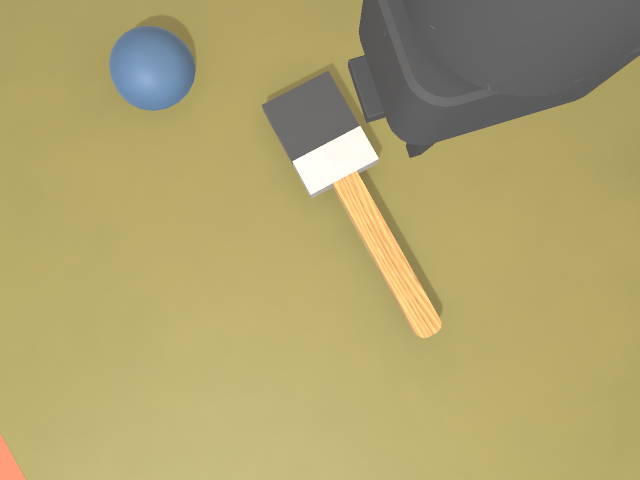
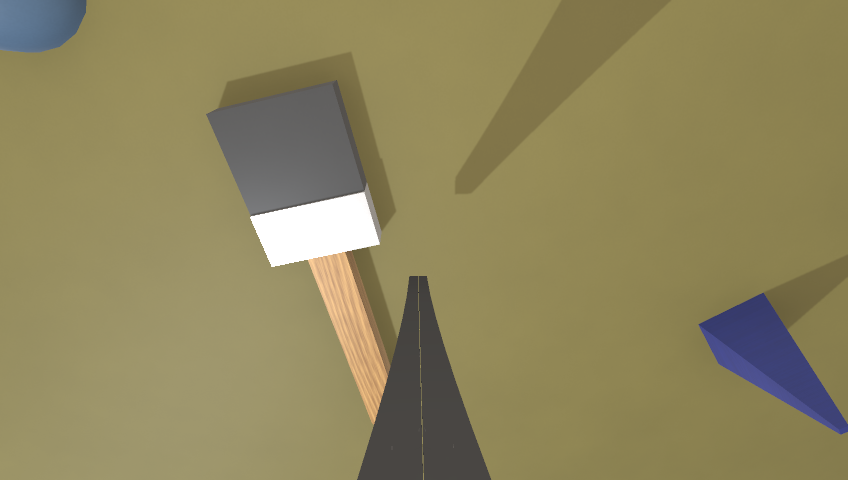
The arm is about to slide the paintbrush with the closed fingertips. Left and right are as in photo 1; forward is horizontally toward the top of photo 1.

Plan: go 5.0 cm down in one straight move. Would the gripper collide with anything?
Yes.
